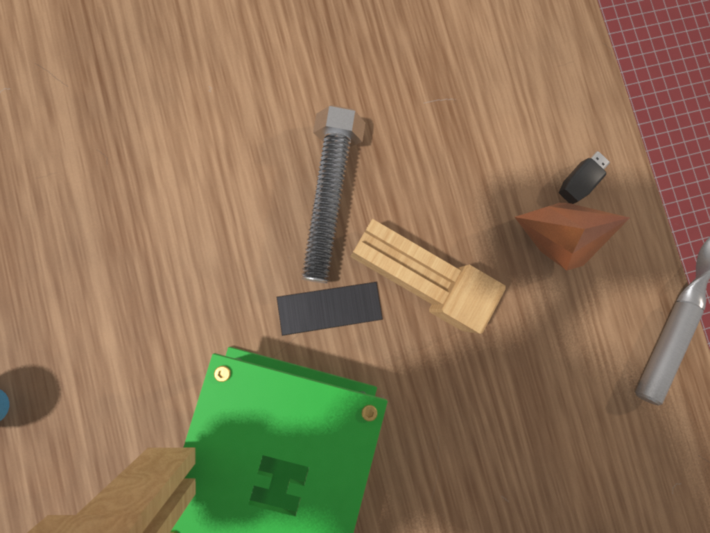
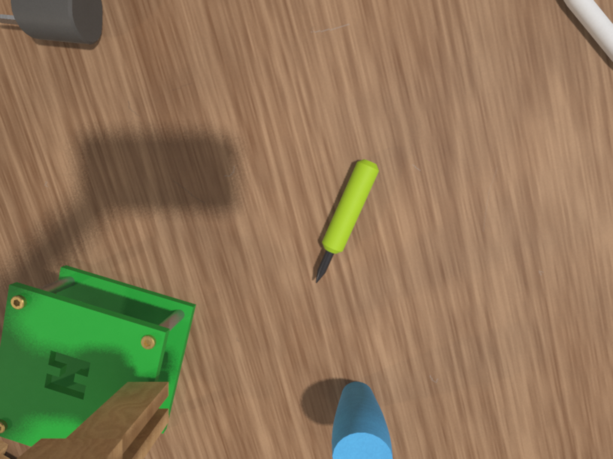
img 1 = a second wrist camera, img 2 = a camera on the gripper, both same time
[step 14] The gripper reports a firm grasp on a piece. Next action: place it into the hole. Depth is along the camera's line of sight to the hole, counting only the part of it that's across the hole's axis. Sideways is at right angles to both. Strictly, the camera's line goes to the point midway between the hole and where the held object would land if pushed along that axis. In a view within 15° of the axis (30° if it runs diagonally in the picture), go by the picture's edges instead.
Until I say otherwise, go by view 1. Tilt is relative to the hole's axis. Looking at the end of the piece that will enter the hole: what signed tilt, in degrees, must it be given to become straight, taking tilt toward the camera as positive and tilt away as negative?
-8.7°
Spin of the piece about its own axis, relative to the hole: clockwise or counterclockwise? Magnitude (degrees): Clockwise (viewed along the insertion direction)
Counterclockwise, 15.6°
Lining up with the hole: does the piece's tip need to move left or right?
Right
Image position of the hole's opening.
(279, 485)
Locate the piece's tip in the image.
(171, 470)
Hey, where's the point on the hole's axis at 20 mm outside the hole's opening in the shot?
(273, 512)
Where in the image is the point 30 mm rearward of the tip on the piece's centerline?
(124, 527)
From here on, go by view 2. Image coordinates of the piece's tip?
(148, 401)
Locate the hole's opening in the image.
(67, 375)
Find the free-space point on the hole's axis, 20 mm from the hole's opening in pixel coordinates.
(26, 405)
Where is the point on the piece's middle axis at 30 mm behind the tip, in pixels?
(107, 449)
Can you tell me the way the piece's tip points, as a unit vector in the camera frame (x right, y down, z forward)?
[0.00, -0.03, 1.00]
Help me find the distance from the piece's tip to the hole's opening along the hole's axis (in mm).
3.6 mm
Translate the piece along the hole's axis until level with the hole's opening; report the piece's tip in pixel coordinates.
(152, 396)
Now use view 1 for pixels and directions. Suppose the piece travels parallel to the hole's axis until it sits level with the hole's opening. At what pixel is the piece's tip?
(175, 467)
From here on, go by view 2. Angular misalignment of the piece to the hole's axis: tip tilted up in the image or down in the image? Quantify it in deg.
Down, 1.8°
